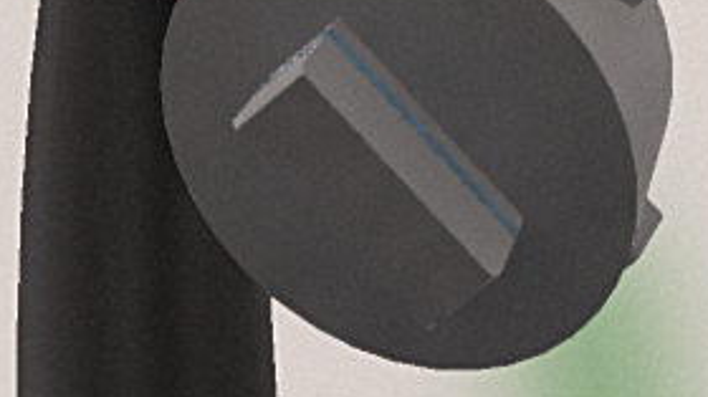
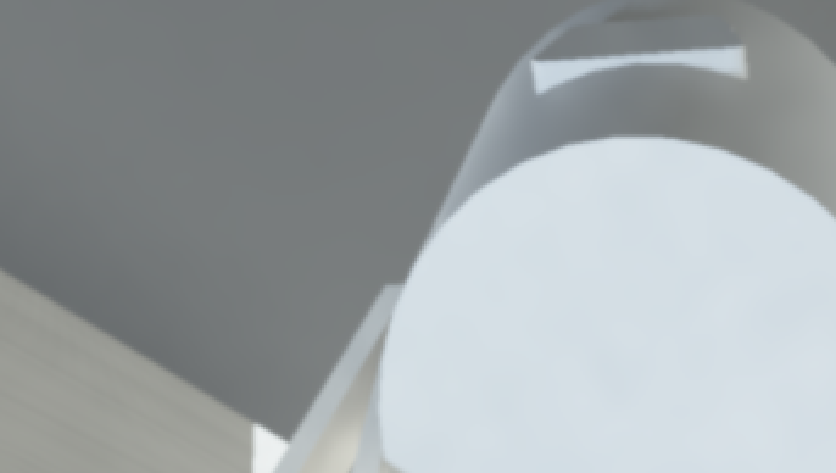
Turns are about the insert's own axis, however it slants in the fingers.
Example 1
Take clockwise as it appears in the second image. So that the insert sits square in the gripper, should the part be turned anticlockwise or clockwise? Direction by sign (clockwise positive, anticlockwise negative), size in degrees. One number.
6
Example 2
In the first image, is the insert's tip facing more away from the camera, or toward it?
toward
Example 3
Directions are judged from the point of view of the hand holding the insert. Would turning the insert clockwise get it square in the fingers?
yes
